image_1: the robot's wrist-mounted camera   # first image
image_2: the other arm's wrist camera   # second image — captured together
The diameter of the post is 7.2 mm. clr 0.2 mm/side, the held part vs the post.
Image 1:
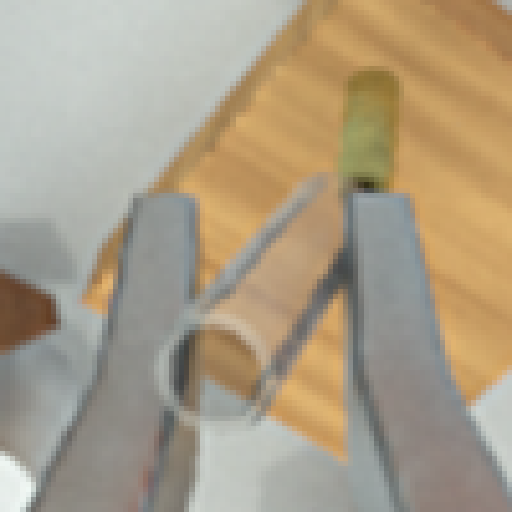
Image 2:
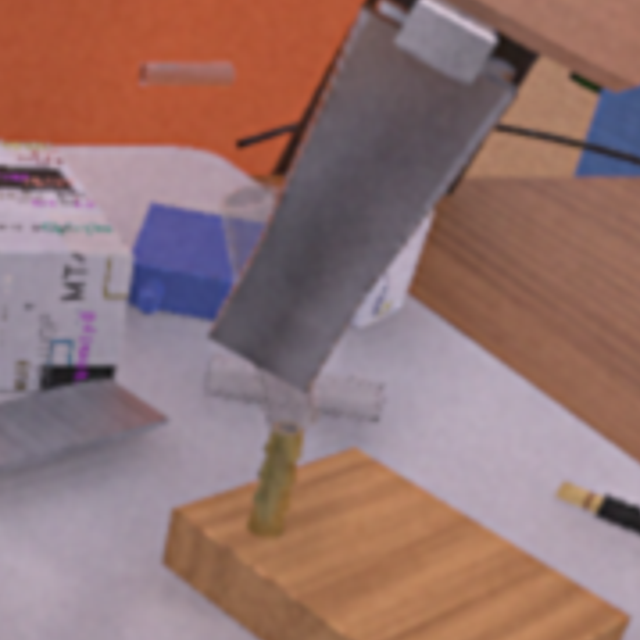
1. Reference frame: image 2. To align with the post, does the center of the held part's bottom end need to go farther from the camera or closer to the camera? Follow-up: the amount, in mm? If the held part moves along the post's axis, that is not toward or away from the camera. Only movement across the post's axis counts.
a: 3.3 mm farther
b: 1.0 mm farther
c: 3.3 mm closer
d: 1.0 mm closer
a
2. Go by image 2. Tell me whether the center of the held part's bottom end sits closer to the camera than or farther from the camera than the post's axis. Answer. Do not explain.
Closer
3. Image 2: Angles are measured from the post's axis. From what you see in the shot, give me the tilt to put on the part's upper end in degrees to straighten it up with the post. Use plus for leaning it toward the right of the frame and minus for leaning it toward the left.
20.4°
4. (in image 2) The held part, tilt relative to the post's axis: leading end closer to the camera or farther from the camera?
Farther
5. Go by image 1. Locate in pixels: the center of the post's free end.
(363, 195)
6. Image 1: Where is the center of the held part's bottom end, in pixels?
(331, 216)
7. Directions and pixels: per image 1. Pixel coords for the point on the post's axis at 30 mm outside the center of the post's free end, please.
(343, 396)
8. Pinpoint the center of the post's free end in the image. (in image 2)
(288, 427)
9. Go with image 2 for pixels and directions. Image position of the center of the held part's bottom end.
(292, 420)
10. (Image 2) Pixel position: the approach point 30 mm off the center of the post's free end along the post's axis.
(324, 272)
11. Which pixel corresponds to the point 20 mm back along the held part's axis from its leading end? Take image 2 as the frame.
(273, 320)
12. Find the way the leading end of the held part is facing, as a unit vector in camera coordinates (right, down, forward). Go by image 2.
[0.24, 0.80, 0.54]
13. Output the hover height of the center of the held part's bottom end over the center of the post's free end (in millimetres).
3.3
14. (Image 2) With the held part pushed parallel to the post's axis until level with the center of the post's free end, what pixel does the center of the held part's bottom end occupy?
(289, 436)
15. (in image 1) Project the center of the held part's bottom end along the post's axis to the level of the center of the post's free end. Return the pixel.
(333, 198)
